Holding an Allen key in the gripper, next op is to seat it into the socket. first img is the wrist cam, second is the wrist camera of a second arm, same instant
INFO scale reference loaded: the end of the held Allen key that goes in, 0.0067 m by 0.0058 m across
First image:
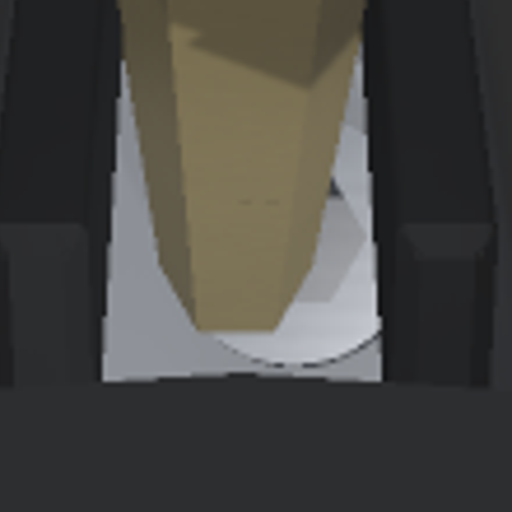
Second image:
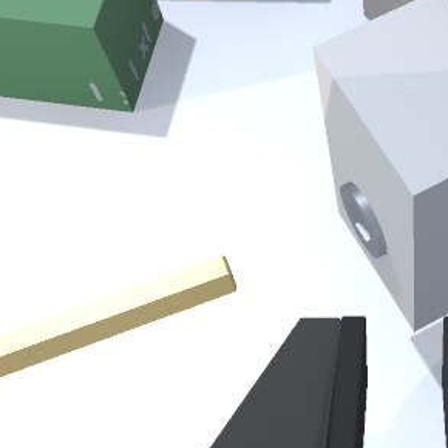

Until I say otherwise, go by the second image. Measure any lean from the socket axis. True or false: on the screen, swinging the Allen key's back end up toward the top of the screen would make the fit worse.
True

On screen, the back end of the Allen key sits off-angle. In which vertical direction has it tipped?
Up

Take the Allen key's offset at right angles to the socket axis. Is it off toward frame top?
Yes

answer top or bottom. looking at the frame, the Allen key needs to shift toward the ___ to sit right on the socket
bottom

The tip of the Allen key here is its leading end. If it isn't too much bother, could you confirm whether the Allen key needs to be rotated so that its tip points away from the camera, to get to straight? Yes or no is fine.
Yes

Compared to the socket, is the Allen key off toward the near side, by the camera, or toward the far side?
Toward the near side, 3.6 mm.

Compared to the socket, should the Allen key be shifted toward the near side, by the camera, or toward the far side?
Toward the far side, 3.6 mm.

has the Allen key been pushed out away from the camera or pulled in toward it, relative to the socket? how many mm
pulled in toward the camera, 3.6 mm
